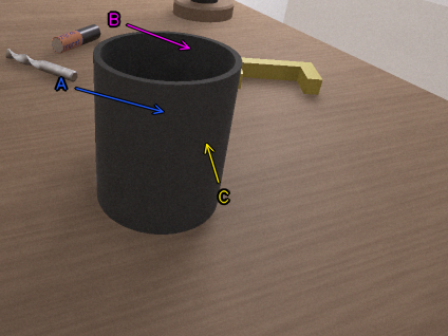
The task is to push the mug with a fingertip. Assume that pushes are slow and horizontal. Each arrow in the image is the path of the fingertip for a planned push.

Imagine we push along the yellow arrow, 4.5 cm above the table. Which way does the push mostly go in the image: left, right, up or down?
up

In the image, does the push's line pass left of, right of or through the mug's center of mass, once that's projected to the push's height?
Right of it

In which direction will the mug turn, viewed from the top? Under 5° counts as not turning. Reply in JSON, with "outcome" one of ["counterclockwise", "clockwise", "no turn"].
{"outcome": "counterclockwise"}
